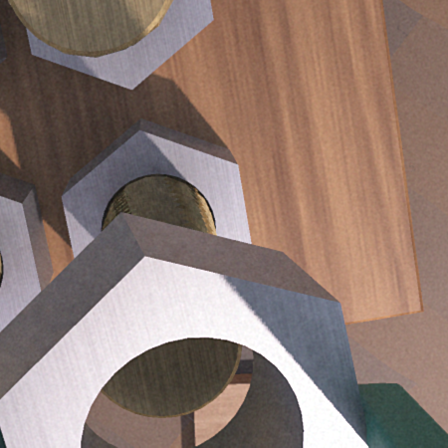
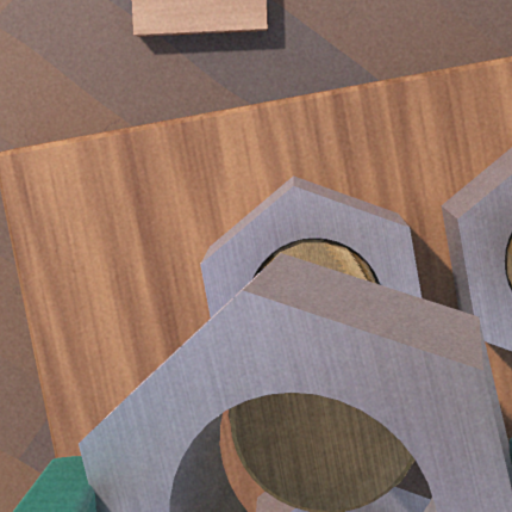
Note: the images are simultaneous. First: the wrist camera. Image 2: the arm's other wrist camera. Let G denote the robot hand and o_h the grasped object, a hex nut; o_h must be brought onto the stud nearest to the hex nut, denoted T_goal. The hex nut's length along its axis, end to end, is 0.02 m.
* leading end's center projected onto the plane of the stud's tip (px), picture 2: (326, 422)
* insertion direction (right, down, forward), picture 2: [0.05, -0.09, 1.00]
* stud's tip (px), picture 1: (161, 345)
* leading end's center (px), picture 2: (328, 446)
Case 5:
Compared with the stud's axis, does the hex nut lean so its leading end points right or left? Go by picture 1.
left
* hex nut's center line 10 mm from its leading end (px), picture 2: (316, 481)
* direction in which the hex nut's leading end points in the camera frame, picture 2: [0.21, -0.09, 0.97]
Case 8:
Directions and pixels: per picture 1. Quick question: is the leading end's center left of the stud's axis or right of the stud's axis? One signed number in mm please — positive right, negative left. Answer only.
0.0
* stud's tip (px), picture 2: (326, 422)
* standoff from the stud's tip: 7.9 mm
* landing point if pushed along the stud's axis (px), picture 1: (161, 344)
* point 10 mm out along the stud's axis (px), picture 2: (329, 452)
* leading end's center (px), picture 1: (162, 368)
